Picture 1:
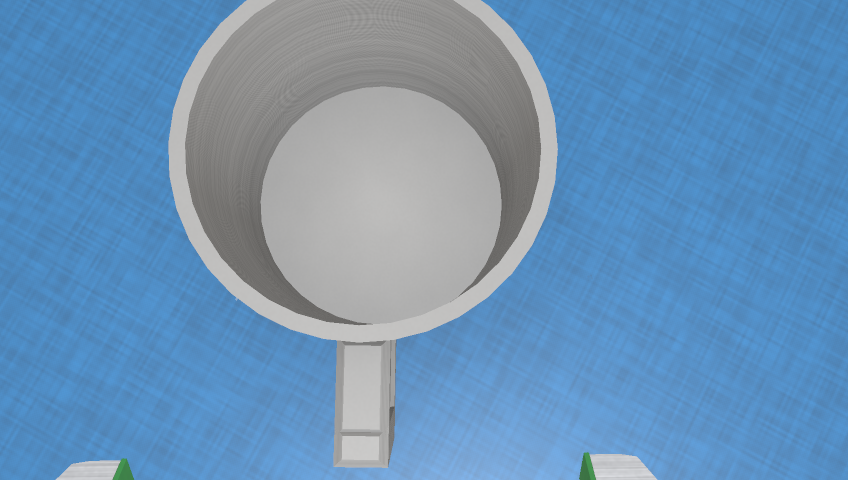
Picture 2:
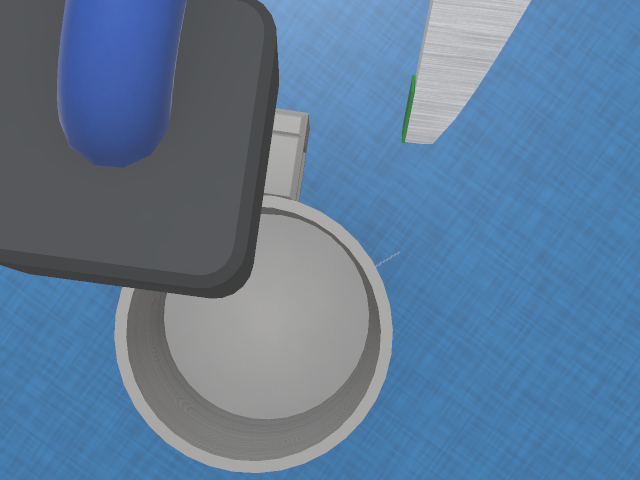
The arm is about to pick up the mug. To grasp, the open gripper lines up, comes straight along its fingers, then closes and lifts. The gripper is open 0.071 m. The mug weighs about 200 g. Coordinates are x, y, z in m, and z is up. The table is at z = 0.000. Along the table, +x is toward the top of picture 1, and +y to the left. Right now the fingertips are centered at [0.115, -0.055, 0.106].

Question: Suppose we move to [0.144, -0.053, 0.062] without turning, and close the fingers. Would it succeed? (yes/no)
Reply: yes

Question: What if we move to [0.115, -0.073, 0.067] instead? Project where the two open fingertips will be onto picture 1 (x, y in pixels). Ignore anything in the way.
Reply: [292, 433] and [626, 428]

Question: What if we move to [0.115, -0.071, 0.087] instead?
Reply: [259, 449] and [644, 444]

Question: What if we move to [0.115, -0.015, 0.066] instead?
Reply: [18, 432] and [351, 428]
